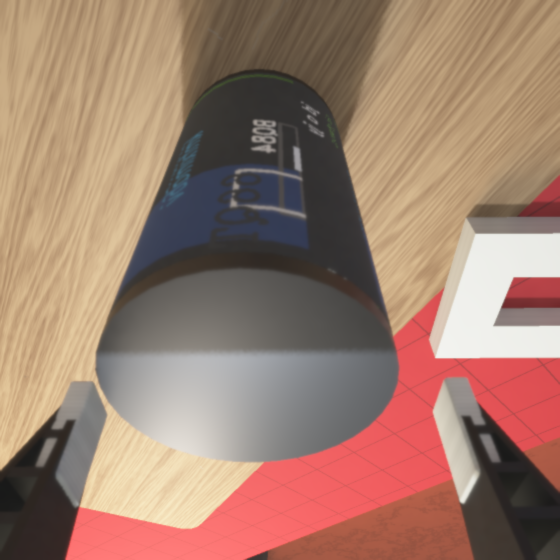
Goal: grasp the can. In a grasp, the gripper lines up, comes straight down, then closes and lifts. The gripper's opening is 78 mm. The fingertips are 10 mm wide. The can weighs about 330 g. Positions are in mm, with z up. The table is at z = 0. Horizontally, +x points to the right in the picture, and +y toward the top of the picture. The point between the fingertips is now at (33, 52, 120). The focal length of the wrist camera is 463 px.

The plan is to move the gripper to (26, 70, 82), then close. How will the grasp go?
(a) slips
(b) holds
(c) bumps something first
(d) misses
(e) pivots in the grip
b

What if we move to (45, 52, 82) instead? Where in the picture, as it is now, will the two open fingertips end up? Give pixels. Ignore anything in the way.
(179, 289) and (443, 286)
